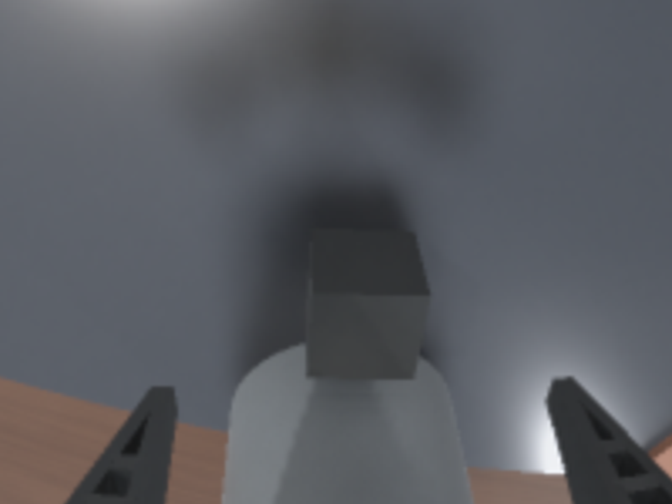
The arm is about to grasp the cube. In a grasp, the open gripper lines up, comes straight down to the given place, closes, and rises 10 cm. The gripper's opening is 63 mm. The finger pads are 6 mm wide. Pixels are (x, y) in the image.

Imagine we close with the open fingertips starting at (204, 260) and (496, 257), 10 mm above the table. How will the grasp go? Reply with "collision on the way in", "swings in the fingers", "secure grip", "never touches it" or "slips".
secure grip
